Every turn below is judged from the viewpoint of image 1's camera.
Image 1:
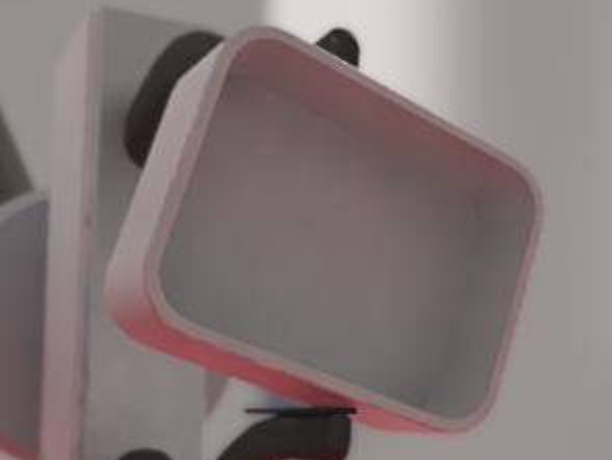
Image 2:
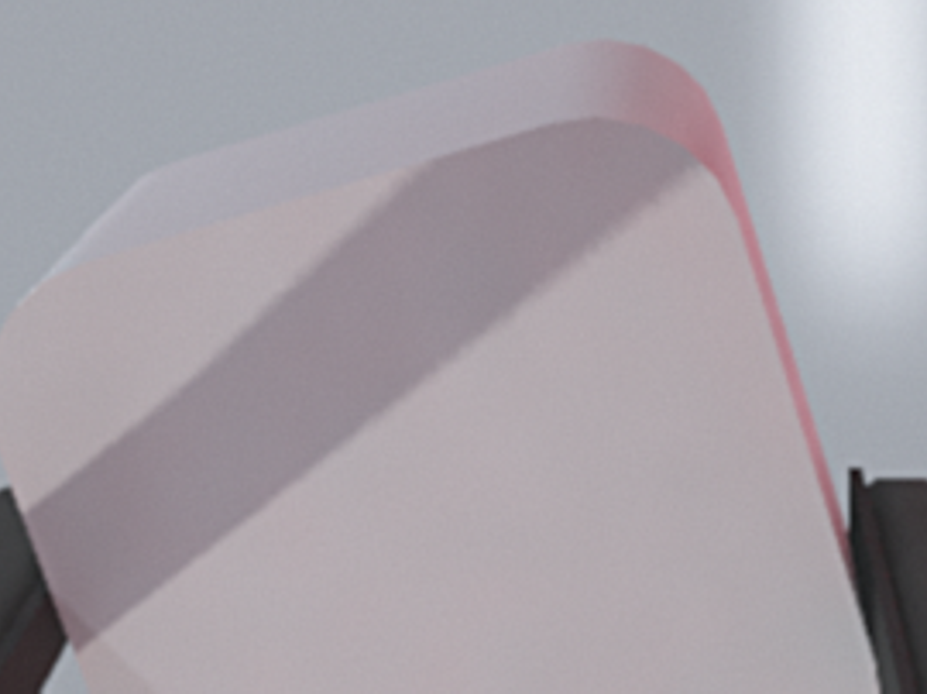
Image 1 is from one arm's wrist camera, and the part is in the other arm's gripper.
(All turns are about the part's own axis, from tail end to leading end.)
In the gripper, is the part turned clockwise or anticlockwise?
clockwise
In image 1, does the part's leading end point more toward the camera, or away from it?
toward
